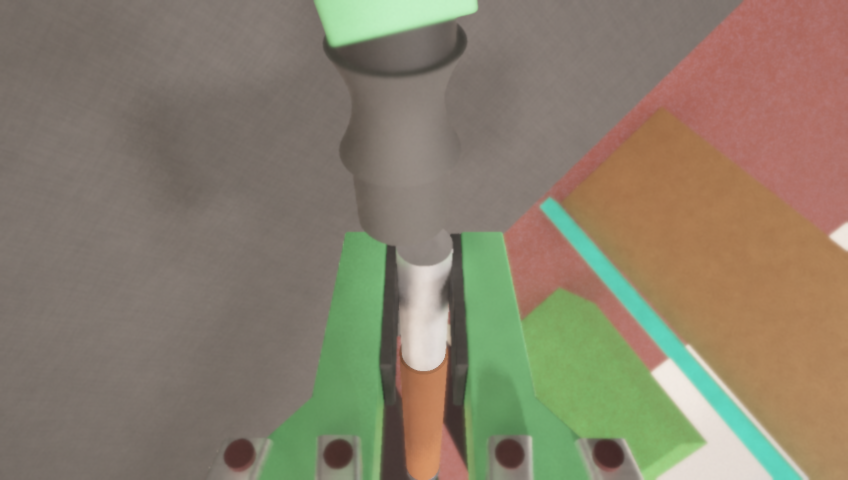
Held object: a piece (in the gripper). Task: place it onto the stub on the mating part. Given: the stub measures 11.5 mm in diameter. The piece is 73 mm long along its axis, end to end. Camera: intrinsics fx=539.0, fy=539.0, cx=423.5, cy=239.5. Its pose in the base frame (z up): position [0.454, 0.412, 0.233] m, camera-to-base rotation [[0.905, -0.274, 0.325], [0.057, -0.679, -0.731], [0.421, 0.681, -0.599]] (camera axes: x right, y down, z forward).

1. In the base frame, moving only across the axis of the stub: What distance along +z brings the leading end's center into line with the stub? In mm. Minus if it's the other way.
+1.4
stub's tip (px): [424, 244]
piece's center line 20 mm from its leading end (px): [399, 125]
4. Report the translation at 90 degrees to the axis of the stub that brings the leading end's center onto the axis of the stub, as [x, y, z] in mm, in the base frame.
[3.7, 0.2, 1.4]
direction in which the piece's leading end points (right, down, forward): [0.00, 0.67, 0.74]
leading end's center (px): [403, 213]
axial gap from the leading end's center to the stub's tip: 9.1 mm
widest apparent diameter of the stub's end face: 57 px
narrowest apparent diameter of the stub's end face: 43 px
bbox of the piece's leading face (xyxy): [358, 184, 448, 247]
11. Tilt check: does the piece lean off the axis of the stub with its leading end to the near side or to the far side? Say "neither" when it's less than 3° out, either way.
neither
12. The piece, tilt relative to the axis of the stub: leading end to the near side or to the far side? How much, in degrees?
2° to the near side
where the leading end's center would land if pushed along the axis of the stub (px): [404, 245]
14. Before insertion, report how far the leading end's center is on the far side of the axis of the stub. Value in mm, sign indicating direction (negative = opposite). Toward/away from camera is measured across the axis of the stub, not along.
-0.2
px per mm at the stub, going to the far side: 3.8
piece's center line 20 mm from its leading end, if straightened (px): [400, 127]
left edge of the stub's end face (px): [395, 244]
